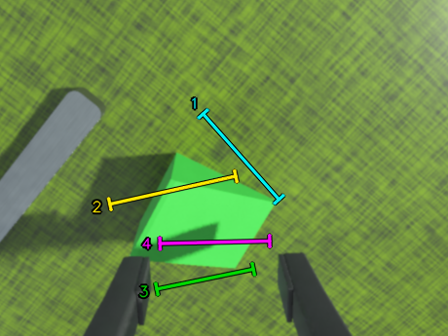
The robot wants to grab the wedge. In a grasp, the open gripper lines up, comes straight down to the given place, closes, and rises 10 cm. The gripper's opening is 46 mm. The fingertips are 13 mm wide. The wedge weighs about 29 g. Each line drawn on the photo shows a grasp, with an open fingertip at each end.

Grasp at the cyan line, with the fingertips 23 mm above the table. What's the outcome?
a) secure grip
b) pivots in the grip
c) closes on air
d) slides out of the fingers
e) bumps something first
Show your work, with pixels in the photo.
Open fingertips: (203, 113) and (278, 199)
Way in: clear.
Between the pads: nothing. They close 12 mm to the side of it.
Answer: c
